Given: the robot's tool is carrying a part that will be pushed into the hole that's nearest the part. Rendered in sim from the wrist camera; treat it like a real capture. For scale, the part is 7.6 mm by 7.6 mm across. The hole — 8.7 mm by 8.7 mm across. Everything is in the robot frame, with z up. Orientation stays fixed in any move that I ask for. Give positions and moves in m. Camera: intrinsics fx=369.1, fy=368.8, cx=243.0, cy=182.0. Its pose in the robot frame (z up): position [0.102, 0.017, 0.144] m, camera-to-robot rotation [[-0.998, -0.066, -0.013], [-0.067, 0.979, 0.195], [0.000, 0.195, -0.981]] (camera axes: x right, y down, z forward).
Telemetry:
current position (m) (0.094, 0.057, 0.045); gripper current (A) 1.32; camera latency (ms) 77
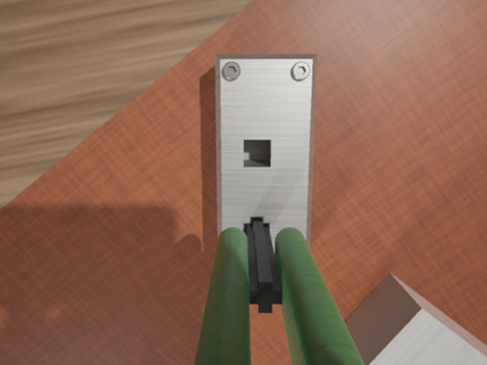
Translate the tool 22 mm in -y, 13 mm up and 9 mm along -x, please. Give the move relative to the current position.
(-0.009, -0.022, 0.013)

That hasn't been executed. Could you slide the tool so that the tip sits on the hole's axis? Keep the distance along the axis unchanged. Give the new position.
(0.094, 0.057, 0.045)
